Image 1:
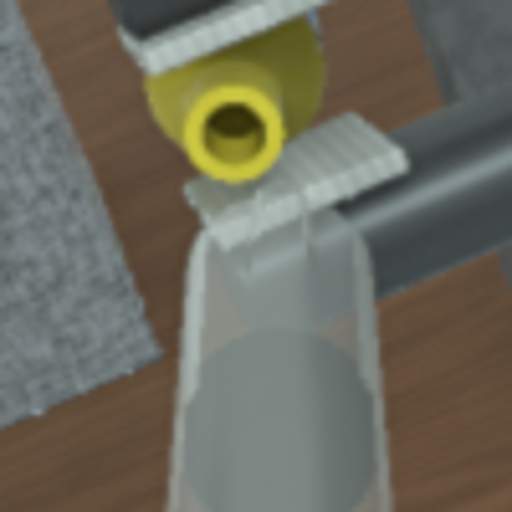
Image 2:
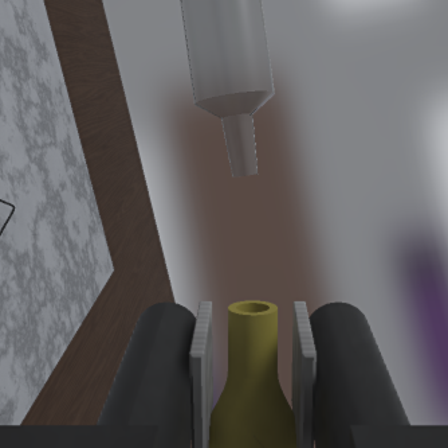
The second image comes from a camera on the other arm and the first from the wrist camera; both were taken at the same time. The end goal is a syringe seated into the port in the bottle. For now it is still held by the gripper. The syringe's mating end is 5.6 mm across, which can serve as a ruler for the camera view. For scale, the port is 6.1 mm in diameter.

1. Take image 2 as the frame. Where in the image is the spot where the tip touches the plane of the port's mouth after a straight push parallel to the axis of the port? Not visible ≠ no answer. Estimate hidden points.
[244, 313]

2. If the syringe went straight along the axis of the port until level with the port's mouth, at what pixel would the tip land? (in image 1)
[275, 134]

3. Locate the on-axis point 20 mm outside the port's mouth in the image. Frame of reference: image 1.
[233, 190]

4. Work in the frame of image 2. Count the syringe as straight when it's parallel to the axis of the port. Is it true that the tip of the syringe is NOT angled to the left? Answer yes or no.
yes

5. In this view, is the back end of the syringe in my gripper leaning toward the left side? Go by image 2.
Yes

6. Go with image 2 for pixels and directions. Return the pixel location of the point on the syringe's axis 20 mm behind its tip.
[229, 62]

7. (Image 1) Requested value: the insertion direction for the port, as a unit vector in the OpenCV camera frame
[0.00, -0.27, 0.96]

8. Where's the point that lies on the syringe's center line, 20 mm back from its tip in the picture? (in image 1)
[279, 317]

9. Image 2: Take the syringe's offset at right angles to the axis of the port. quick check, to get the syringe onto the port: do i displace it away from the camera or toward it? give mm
away from the camera, 3.6 mm

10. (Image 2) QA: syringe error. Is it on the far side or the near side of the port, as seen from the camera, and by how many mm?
Near side, 3.6 mm

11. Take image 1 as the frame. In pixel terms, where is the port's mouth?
[234, 134]

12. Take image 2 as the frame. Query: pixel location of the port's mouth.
[252, 307]

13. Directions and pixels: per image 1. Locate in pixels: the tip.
[280, 204]

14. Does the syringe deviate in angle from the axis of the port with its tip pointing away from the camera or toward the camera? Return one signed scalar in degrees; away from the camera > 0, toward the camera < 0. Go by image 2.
-4.2

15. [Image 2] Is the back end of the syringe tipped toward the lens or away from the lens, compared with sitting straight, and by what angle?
Away from the lens, 4.2°

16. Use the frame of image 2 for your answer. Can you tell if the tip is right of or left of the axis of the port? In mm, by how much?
1.5 mm left

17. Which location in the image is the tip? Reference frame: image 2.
[245, 175]

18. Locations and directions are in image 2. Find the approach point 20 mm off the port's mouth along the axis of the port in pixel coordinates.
[253, 198]

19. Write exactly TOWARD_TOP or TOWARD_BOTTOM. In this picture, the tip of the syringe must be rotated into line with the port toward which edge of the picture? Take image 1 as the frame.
TOWARD_BOTTOM
